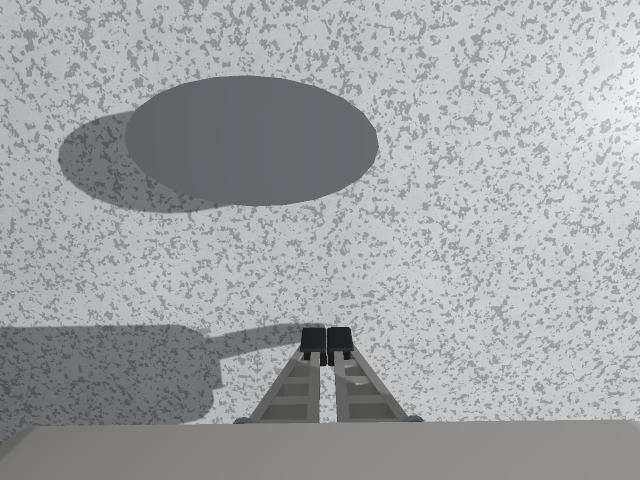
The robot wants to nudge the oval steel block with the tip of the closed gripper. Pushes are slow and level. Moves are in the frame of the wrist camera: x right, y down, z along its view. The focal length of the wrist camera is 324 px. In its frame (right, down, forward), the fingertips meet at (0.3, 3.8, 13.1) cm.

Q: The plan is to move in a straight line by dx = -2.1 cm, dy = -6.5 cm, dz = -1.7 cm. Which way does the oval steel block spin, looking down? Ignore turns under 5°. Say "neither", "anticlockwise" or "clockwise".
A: neither

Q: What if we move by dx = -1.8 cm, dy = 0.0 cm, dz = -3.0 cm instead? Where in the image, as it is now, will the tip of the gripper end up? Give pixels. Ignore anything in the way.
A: (271, 363)
